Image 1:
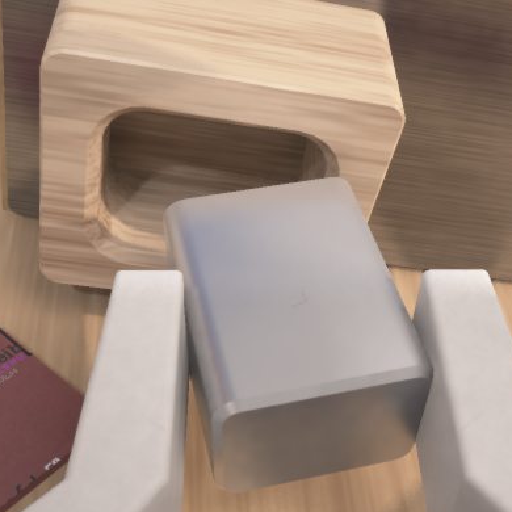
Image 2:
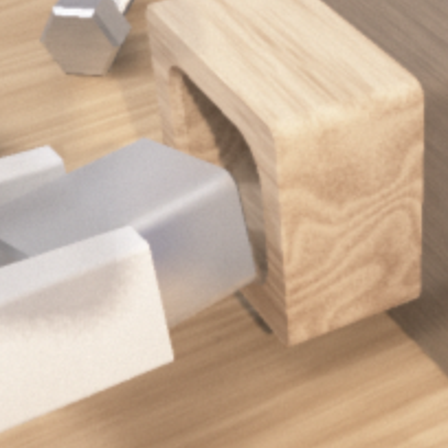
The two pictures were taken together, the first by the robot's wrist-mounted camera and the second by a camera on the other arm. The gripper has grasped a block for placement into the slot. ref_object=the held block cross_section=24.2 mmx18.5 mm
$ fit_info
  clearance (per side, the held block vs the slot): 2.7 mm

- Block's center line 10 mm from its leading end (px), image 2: (146,235)
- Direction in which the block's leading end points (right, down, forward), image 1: [-0.24, -0.75, 0.62]
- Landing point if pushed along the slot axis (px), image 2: (235,196)

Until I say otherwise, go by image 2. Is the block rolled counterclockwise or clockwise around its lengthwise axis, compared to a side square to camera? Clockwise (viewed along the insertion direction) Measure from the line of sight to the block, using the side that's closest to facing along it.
Clockwise
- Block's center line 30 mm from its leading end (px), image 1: (319,425)
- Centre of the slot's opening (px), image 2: (216,175)

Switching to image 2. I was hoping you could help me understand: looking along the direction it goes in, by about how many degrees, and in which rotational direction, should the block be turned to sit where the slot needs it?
10° clockwise
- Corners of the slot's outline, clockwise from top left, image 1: (102,111), (336,147), (295,278), (93,252)
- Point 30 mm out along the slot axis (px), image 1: (200,377)

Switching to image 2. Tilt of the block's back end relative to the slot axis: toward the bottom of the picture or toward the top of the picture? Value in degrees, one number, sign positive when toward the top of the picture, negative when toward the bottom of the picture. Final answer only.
-8

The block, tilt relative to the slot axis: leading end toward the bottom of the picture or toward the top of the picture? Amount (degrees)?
Up, 8°

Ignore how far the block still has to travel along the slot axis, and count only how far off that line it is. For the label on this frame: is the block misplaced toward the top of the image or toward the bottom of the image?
Bottom

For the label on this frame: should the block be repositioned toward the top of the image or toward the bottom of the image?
Top
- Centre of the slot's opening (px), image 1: (208,202)
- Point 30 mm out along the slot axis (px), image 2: (27,235)
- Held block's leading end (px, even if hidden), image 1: (256,236)
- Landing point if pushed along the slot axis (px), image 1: (255,209)

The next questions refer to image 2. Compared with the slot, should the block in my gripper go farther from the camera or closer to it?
It should go farther from the camera.

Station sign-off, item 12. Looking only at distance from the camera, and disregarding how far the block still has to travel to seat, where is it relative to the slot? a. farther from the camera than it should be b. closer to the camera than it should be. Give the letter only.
b

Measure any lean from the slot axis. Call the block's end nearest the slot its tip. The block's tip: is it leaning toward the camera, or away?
away

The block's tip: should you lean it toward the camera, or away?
toward
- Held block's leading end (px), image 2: (201,207)

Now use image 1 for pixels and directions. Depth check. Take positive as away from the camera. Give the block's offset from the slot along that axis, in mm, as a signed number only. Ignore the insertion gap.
+1.0

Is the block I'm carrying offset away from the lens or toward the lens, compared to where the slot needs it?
It's offset away from the lens.

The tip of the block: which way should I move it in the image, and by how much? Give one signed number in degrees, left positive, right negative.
-13°

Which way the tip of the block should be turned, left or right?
It should be turned to the right.

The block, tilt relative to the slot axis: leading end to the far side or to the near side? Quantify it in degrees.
Near side, 2°

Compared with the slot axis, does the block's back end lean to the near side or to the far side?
Far side
